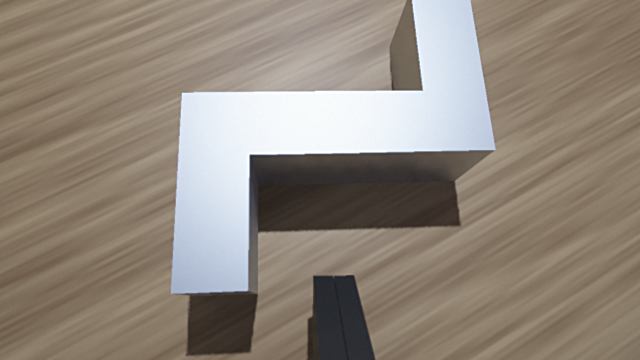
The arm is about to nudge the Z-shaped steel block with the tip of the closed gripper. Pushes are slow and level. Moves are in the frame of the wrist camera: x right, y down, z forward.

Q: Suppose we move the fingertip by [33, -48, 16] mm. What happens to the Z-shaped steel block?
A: It slides, and turns counterclockwise by about 20° (seen from above).

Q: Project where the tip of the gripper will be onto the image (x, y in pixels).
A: [440, 126]

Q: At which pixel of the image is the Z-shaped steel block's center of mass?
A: [334, 141]

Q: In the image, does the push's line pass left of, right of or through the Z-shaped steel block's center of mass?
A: Right of it
